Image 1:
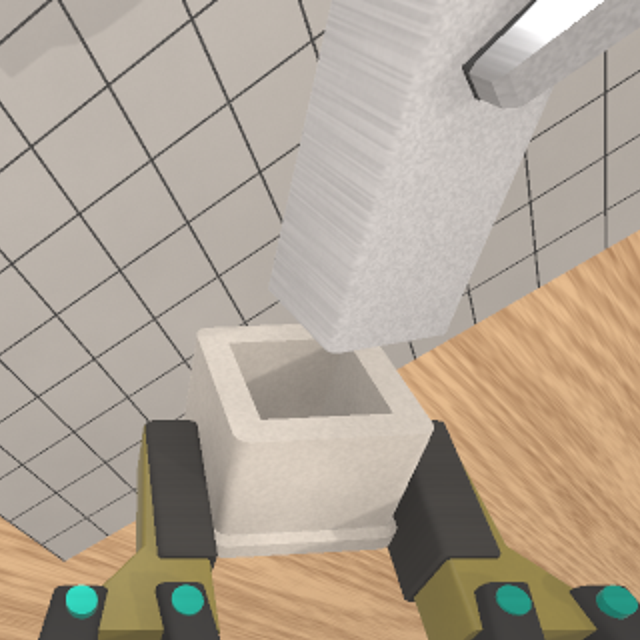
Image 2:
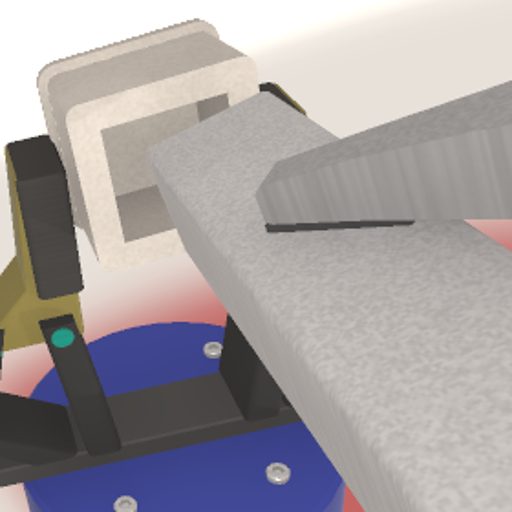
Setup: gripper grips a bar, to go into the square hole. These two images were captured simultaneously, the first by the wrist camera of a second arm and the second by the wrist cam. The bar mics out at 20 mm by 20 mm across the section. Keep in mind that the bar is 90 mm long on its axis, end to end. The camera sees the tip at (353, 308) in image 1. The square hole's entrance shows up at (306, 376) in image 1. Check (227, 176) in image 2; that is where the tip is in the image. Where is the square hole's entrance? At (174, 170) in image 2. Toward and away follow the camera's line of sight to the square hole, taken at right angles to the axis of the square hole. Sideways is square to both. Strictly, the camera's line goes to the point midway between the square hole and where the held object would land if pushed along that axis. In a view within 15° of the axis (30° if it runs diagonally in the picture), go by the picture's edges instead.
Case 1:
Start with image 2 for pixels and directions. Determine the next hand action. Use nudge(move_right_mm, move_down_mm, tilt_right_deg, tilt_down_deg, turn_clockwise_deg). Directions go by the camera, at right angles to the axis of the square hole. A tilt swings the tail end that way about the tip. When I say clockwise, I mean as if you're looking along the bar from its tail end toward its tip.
nudge(-4.6, 3.0, 0, 0, 11)
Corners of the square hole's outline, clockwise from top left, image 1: (228, 343), (345, 337), (393, 413), (260, 419)
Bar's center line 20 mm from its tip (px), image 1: (394, 179)
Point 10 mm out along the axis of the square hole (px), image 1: (321, 323)
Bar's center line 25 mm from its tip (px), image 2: (293, 244)
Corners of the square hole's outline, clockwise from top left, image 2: (100, 129), (227, 92), (243, 209), (124, 242)
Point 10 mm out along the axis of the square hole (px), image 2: (191, 192)
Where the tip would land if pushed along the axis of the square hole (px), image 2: (203, 152)
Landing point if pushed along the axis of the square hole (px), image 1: (334, 368)
